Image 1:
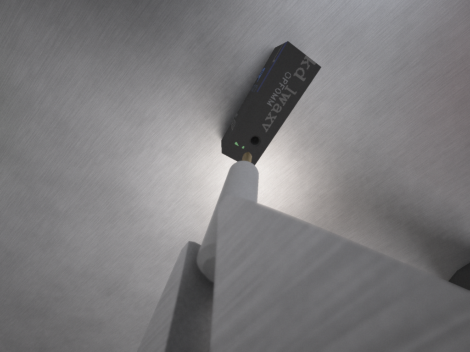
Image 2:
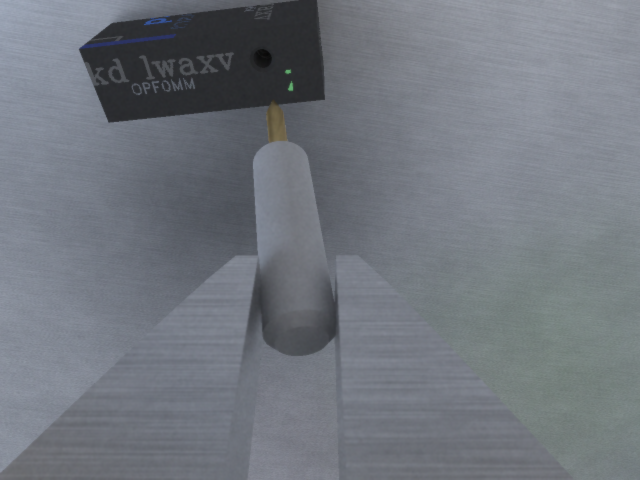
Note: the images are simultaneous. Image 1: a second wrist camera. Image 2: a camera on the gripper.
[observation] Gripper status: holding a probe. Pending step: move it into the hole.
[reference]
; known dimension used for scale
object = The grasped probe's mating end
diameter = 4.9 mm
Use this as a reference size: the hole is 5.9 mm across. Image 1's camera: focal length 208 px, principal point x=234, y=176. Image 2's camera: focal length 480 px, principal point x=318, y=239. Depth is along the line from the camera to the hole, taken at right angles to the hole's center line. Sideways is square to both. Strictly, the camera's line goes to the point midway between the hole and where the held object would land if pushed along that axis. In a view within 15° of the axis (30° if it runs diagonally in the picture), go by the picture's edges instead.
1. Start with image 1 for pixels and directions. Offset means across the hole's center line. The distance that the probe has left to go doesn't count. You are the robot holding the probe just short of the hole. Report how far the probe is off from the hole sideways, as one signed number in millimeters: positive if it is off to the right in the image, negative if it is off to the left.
-6.5 mm

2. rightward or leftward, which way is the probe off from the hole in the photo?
leftward

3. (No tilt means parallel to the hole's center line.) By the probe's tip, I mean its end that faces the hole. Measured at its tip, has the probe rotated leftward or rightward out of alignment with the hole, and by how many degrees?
Rightward, 10°
